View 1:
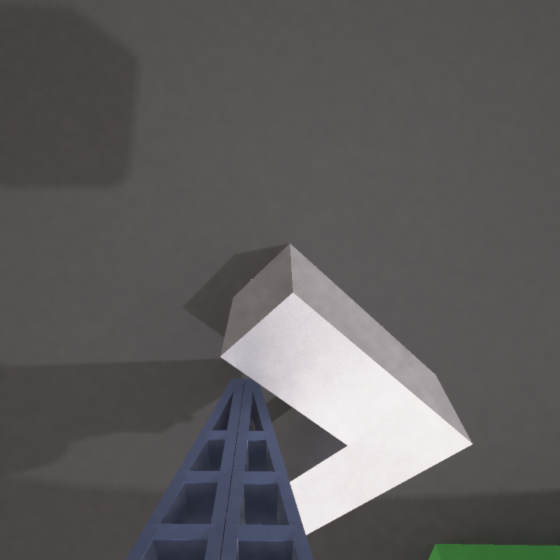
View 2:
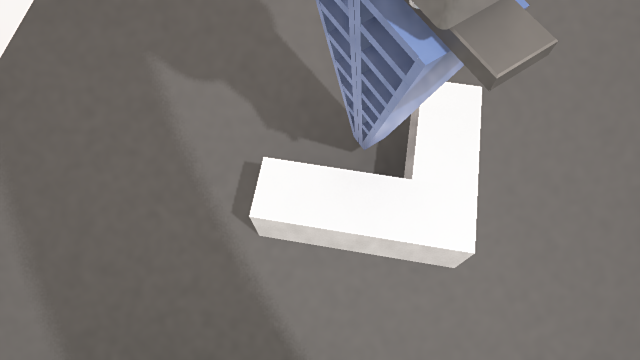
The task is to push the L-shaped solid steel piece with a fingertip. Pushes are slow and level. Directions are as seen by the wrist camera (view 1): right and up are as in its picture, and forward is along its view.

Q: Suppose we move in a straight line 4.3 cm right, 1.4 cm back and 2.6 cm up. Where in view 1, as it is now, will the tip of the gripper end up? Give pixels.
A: [382, 320]

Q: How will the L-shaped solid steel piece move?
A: It slides, and turns clockwise by about 40° (seen from above).
